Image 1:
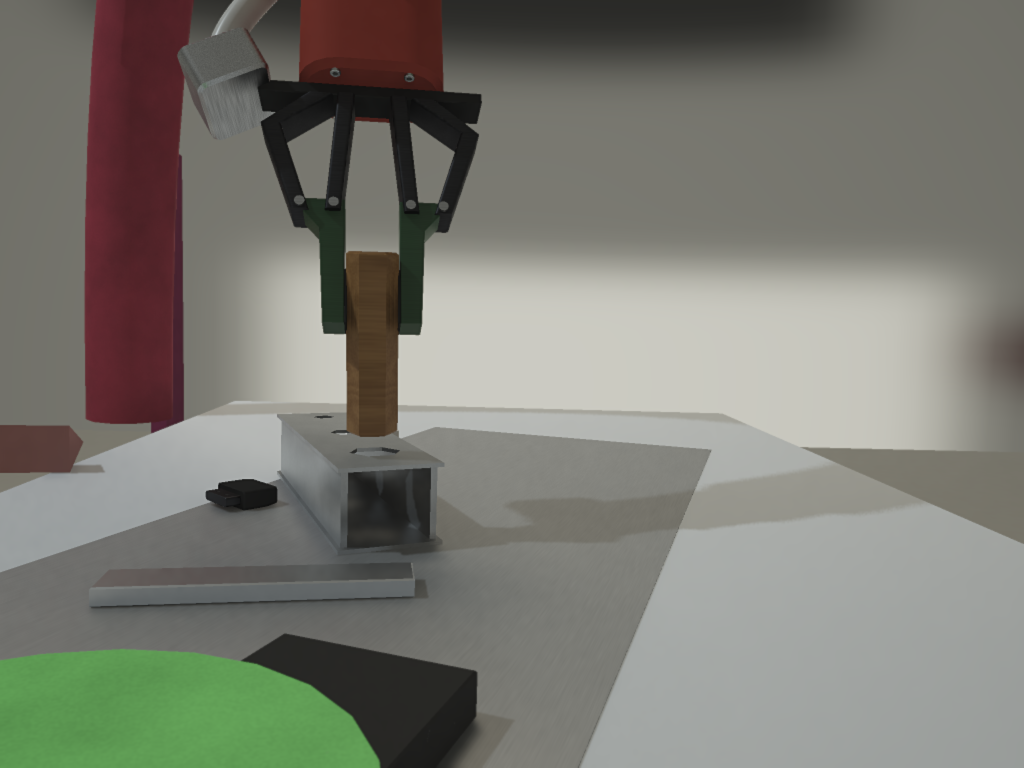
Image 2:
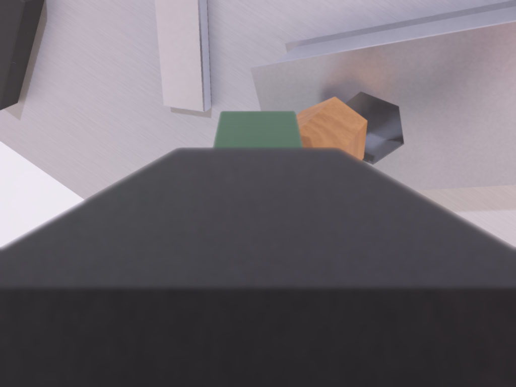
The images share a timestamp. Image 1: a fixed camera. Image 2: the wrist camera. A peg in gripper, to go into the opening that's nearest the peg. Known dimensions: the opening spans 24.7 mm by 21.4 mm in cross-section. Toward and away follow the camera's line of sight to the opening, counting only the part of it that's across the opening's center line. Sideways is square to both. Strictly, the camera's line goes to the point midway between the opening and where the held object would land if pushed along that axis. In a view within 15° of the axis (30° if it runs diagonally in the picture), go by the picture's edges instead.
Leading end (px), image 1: (372, 432)
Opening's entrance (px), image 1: (375, 451)
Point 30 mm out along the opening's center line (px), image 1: (376, 388)
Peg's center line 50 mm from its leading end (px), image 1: (372, 324)
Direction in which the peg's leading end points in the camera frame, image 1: [-0.03, 0.99, 0.16]
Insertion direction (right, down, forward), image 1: [-0.03, 0.99, 0.10]
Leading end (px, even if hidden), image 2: (333, 132)
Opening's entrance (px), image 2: (367, 129)
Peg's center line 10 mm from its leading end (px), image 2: (322, 144)
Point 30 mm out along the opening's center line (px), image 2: (345, 168)
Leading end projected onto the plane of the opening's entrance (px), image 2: (341, 120)
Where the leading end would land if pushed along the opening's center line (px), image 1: (371, 454)

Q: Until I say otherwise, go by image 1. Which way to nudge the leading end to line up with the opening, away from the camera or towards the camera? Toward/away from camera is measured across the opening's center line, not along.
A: Away

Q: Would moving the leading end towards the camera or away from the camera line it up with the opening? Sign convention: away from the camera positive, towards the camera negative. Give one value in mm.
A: +8.3

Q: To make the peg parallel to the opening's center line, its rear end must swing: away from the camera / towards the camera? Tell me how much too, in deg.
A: Away, 3.9 deg

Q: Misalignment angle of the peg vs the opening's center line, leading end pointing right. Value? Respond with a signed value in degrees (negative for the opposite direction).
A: +0.7

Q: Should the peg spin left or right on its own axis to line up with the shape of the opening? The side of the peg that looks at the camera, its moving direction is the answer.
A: Right
